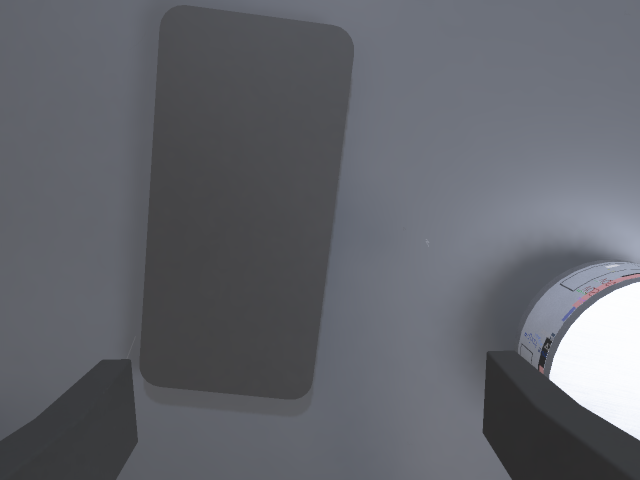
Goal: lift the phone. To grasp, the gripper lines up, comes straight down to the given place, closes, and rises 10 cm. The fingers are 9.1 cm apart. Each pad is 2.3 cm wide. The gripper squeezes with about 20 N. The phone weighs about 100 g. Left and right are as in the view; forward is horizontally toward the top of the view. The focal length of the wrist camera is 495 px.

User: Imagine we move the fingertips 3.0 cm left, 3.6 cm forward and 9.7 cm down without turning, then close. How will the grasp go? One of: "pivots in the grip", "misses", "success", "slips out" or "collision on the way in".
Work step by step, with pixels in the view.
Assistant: Open fingertips: (135, 215) and (343, 212)
Their height above the table: 0.4 cm
Way in: clear.
The fingers overlap it by 0.5 cm from their tips.
Width at the pads: 8.1 cm
Once gripped, the pads press on it about 5° from head-on.
Weight: about 100 g
Center of mass: (242, 215), 0.1 cm horizontally from the middle of where it's gripped
The pads can hold that.
Answer: success

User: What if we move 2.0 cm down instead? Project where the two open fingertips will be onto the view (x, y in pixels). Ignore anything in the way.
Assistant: (159, 368) and (462, 361)
